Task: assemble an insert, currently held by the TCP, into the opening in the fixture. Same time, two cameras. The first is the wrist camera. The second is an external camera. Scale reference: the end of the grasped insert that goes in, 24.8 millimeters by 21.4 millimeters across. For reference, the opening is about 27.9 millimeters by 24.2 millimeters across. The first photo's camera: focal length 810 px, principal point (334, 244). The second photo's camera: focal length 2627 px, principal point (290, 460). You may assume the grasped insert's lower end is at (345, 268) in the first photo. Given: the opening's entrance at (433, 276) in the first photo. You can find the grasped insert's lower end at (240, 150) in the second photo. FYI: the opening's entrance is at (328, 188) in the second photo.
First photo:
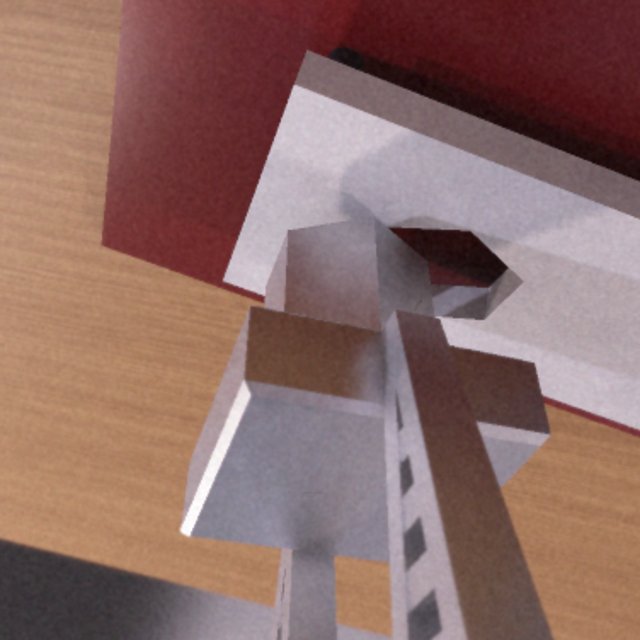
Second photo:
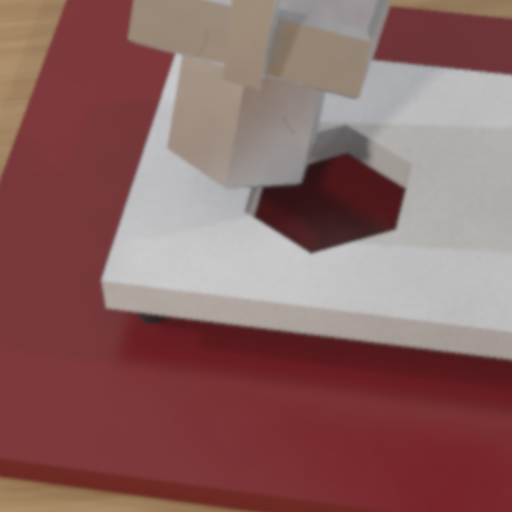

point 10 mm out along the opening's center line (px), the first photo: (422, 330)
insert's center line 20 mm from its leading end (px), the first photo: (348, 377)
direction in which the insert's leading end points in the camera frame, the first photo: [-0.01, -0.71, 0.71]
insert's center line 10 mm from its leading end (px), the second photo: (250, 97)
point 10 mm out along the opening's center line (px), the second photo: (325, 143)
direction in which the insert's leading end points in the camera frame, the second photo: [-0.16, 0.73, 0.66]
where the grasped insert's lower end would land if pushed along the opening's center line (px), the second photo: (243, 172)
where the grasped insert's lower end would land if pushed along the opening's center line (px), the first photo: (352, 241)
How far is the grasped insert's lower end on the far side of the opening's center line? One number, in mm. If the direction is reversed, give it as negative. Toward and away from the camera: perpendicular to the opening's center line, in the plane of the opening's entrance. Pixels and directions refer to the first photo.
-4.3
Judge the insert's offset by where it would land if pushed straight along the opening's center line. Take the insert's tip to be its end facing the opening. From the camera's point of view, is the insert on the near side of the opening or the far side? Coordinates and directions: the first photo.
The near side.
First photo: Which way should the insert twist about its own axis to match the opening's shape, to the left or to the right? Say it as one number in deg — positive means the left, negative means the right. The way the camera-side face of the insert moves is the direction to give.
0
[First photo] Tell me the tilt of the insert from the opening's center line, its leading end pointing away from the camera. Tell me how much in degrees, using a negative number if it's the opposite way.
11
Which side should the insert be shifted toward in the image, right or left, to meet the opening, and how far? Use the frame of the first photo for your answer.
Right, 13.4 mm
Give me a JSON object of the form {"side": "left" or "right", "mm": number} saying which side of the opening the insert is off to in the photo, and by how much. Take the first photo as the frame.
{"side": "left", "mm": 13.4}
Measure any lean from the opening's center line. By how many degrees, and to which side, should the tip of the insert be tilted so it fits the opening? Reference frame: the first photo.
13° to the right
